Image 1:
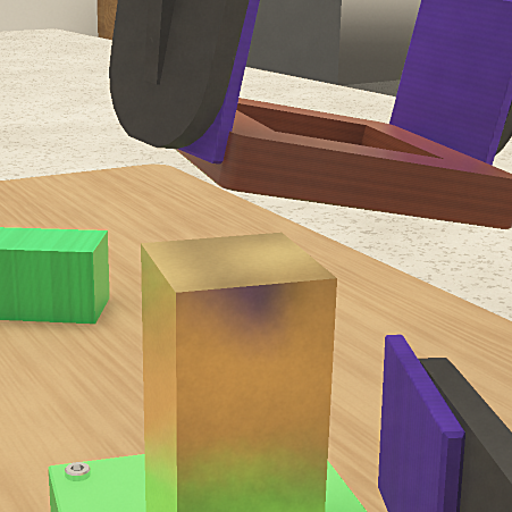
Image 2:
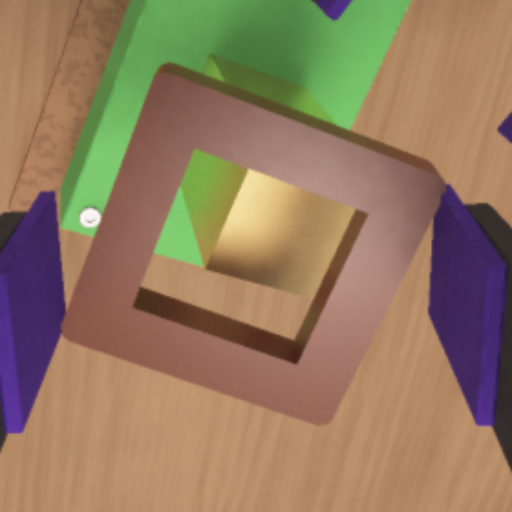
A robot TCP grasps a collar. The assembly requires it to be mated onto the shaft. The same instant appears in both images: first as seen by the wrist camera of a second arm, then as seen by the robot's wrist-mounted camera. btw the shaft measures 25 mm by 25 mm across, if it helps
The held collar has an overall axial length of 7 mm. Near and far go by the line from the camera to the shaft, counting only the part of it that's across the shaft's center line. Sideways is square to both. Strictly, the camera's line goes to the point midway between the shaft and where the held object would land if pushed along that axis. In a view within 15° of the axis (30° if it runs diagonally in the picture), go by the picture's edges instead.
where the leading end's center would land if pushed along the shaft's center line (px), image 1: [310, 255]
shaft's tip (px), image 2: [296, 227]
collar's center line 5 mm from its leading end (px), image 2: [247, 254]
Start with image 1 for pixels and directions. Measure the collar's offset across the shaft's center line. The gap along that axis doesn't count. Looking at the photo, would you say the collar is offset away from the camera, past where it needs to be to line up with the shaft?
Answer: Yes
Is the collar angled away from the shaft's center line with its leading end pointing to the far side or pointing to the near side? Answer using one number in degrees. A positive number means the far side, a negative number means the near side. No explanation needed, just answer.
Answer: -4
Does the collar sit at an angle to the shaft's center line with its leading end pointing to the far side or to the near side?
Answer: near side
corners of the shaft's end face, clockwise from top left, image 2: [260, 144], [387, 185], [329, 303], [204, 269]
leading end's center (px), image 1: [314, 173]
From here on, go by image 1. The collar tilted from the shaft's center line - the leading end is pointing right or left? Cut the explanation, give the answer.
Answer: left
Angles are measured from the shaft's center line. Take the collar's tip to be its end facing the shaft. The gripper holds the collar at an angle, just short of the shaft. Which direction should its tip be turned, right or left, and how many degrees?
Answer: Right, 11 degrees
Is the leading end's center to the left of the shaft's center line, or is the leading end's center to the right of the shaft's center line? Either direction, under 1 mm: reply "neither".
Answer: right
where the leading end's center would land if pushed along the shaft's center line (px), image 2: [232, 203]
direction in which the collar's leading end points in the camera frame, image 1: [-0.19, 0.94, 0.30]
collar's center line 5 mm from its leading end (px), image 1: [321, 142]
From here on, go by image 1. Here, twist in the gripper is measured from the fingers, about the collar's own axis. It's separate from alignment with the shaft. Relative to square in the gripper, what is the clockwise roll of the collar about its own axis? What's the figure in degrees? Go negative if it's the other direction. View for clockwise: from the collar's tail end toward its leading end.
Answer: +23
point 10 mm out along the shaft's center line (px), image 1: [234, 198]
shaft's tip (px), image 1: [233, 259]
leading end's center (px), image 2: [247, 241]
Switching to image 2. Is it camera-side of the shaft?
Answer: Yes.
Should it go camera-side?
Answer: No.
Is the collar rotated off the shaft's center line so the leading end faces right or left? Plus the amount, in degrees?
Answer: right, 8°
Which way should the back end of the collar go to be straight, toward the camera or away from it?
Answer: Away from the camera, by 9°.
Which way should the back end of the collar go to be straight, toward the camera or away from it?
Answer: Away from the camera, by 9°.
